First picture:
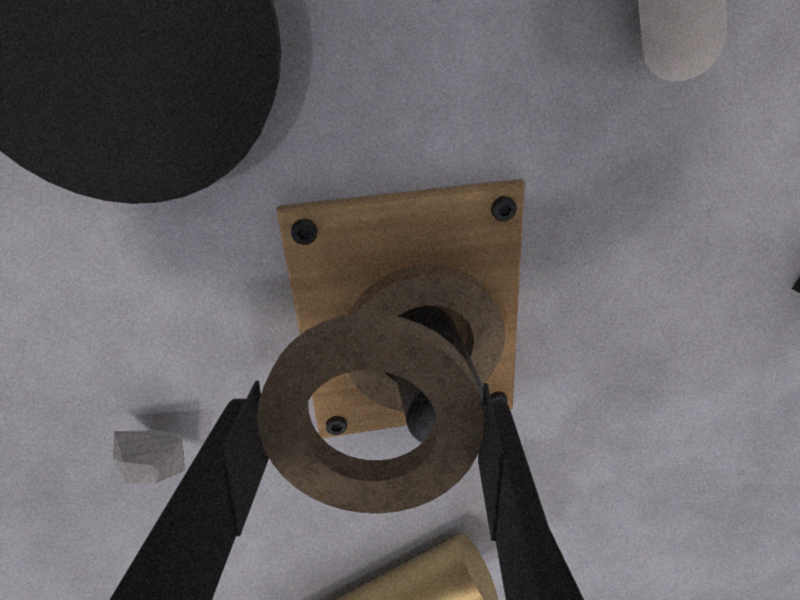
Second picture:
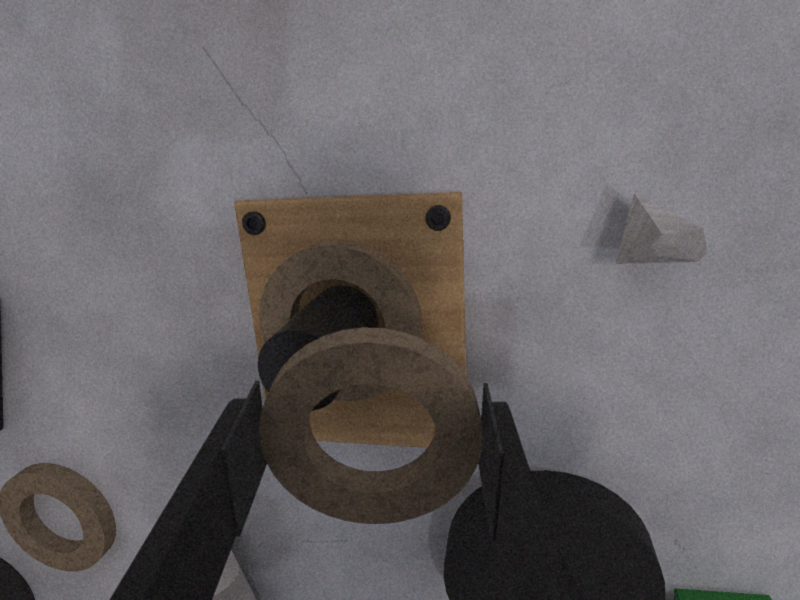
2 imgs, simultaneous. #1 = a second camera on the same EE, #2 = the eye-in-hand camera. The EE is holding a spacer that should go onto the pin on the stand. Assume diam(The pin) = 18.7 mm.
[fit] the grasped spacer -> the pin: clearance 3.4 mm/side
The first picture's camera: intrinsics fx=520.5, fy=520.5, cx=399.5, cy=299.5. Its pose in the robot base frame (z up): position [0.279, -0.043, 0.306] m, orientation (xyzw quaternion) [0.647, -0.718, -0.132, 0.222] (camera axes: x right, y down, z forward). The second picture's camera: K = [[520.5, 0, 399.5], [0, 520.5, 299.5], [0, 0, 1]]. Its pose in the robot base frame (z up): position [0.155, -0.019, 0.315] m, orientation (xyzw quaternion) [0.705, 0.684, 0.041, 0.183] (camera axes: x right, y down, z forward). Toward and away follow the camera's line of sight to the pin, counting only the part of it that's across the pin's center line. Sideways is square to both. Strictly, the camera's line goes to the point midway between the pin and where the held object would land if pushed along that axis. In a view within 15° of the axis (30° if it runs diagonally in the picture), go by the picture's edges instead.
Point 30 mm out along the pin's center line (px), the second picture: (227, 456)
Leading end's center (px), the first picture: (372, 409)

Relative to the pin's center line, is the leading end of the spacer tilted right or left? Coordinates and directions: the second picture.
Left
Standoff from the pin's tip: 4.2 mm

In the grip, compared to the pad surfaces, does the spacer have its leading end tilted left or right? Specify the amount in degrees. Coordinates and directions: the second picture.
0.0°
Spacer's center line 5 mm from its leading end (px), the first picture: (370, 424)
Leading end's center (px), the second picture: (372, 421)

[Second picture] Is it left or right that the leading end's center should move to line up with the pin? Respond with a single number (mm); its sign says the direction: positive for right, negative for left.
-18.2

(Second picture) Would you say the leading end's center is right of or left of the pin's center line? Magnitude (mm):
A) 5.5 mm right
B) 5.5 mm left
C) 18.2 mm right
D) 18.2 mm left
C
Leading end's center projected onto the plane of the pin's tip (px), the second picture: (377, 410)
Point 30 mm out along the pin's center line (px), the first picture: (490, 535)
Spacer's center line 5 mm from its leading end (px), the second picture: (371, 437)
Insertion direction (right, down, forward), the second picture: [0.19, -0.31, 0.93]
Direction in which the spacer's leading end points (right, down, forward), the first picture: [0.02, -0.40, 0.91]
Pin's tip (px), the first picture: (449, 414)
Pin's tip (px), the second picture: (299, 371)
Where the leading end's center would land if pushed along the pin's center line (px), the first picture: (370, 395)
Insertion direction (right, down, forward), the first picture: [-0.15, -0.48, 0.87]
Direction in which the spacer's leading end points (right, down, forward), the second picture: [0.02, -0.40, 0.91]

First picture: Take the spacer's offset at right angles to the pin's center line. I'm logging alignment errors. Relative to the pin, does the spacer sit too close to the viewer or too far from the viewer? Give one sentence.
It sits too close to the viewer.

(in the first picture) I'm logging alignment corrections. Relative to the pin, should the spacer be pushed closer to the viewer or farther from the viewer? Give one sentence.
It should be pushed farther from the viewer.
